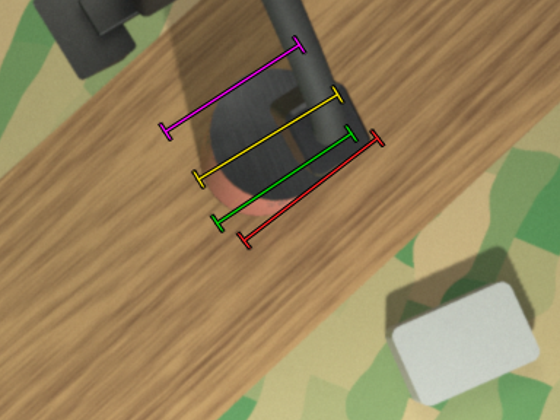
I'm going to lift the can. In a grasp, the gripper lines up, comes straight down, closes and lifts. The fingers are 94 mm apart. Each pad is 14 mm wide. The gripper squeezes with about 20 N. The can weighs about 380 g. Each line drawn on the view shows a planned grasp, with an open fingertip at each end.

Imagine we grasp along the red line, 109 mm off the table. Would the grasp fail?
Yes
